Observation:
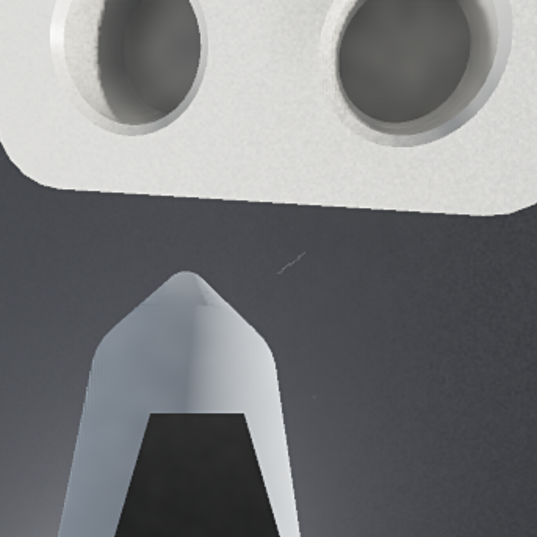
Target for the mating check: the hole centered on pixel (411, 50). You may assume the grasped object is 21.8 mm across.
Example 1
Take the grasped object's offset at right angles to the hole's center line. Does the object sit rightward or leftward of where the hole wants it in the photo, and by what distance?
Leftward, 27 mm
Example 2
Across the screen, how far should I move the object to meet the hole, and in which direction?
27 mm to the right
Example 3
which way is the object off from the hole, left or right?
left
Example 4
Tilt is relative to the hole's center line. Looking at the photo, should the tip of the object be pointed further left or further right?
It should be pointed further right.
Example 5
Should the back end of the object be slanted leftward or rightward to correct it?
It should be slanted leftward.
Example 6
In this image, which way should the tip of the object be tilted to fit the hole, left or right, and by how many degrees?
Right, 14 degrees
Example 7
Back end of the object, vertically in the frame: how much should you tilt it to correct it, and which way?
16°, up
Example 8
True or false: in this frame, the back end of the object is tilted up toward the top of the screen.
False
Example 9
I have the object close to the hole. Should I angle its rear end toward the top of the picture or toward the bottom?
Top
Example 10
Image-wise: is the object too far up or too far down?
Too far down
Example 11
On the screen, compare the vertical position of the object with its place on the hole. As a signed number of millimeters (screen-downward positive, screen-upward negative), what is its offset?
+30 mm
